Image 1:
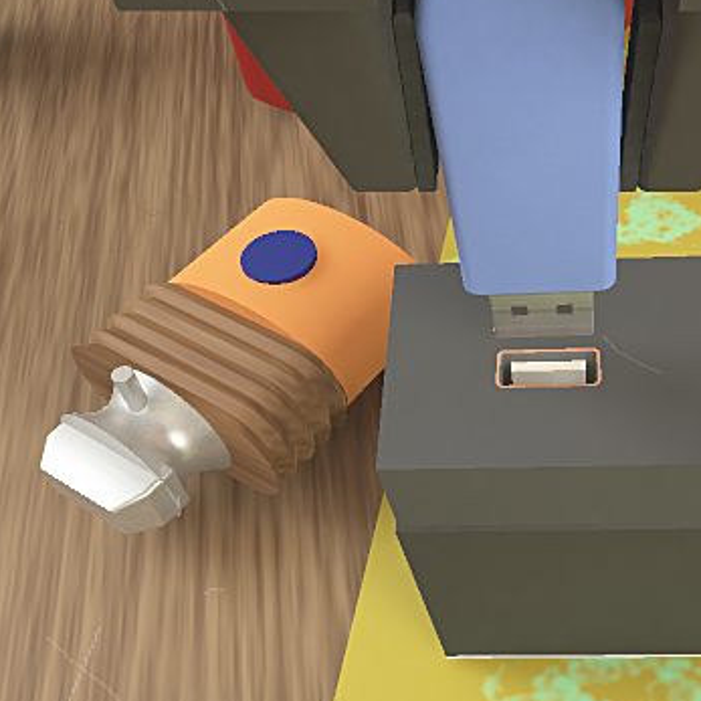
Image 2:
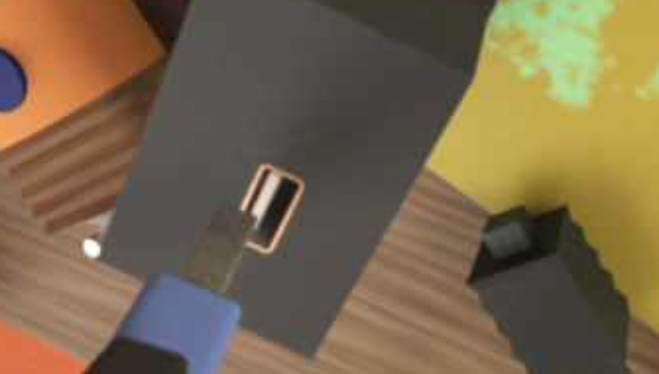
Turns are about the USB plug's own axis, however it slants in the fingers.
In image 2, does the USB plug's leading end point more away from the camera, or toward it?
away
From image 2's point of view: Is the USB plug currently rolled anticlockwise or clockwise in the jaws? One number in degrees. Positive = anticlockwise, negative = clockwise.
0
